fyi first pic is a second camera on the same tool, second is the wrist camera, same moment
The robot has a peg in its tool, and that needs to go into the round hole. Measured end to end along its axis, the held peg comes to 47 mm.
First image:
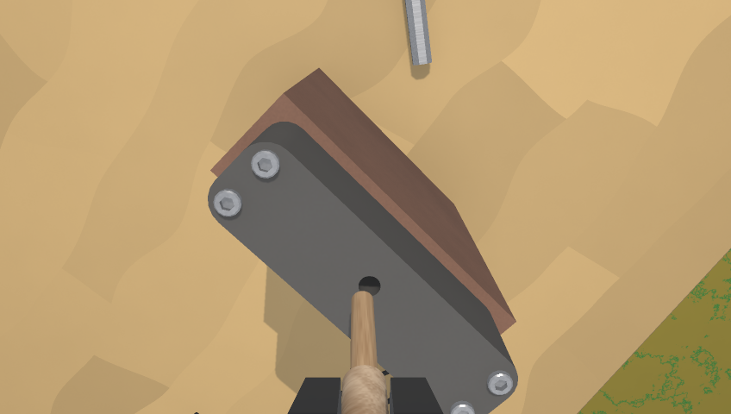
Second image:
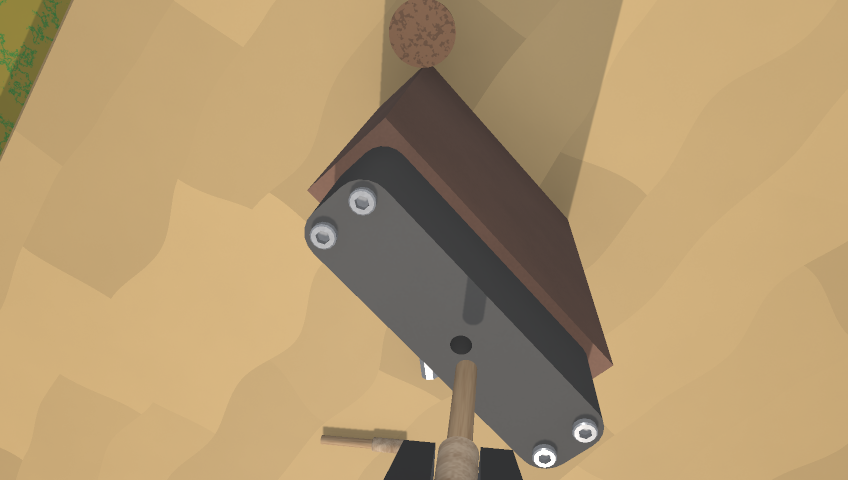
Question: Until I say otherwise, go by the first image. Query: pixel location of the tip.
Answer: [362, 300]

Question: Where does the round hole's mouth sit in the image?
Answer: [369, 286]

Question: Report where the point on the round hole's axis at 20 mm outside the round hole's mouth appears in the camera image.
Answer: [370, 328]

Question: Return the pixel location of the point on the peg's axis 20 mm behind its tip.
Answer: [363, 352]

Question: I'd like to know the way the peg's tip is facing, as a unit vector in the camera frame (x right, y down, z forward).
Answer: [-0.02, -0.33, 0.94]

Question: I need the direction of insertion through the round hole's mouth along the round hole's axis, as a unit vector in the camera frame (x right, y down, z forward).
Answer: [0.00, -0.30, 0.96]

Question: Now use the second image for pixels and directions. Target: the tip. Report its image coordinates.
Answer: [466, 369]

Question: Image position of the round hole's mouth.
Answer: [461, 345]

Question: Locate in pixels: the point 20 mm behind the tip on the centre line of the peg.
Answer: [461, 422]

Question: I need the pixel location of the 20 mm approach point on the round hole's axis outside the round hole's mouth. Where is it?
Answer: [456, 394]

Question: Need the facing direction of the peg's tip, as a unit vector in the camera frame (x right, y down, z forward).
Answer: [0.11, -0.34, 0.93]

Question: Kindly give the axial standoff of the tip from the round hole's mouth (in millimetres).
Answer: 9.1

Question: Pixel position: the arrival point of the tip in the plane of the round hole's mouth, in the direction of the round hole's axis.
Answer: [467, 348]

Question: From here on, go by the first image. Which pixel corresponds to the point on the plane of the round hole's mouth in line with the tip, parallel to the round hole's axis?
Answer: [362, 283]

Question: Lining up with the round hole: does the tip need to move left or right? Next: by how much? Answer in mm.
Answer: 1.7 mm right

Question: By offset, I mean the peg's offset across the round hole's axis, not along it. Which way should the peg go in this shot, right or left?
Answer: It should go right.

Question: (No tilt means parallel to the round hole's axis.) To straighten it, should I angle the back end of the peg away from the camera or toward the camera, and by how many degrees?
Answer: Toward the camera, 1.9 degrees

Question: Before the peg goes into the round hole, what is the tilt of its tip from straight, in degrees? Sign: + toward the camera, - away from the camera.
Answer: +1.9°

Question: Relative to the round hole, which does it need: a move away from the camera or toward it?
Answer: away

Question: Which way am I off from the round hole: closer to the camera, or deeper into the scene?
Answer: Closer to the camera.
